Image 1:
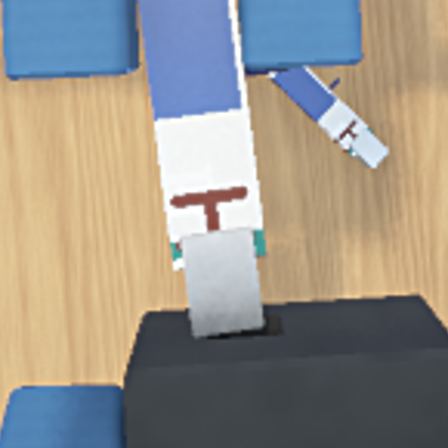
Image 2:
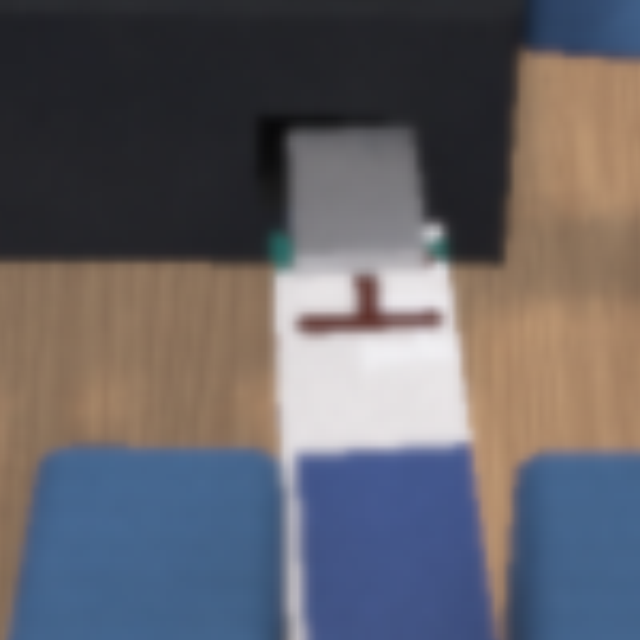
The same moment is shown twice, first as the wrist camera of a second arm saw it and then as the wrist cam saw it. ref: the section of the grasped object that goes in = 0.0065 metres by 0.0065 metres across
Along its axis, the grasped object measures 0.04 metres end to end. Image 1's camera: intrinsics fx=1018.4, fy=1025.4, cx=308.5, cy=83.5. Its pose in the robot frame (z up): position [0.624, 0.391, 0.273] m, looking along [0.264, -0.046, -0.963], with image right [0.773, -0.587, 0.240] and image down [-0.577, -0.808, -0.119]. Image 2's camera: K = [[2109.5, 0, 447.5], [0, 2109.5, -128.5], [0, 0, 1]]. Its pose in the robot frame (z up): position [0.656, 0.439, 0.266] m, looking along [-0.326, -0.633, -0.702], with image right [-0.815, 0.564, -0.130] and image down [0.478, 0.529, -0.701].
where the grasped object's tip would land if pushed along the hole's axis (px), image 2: (349, 166)
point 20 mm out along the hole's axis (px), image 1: (235, 113)
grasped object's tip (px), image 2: (349, 171)
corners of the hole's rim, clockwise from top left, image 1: (208, 318), (279, 314), (284, 334), (207, 339)
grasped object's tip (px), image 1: (228, 322)
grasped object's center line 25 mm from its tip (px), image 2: (384, 567)
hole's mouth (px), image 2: (321, 164)
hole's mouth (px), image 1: (245, 326)
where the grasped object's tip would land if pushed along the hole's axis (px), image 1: (229, 327)
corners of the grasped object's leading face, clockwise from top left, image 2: (288, 129), (411, 124), (408, 211), (289, 217)
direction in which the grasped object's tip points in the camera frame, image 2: [-0.10, -0.59, 0.80]
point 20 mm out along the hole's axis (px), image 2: (308, 466)
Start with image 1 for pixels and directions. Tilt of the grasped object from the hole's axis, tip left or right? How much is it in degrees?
right, 5 degrees
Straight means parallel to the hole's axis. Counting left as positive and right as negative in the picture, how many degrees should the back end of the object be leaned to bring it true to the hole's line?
-5°
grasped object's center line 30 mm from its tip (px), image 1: (187, 4)
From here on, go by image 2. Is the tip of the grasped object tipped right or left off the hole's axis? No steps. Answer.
left
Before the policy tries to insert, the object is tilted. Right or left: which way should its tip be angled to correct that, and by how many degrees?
Right, 5 degrees
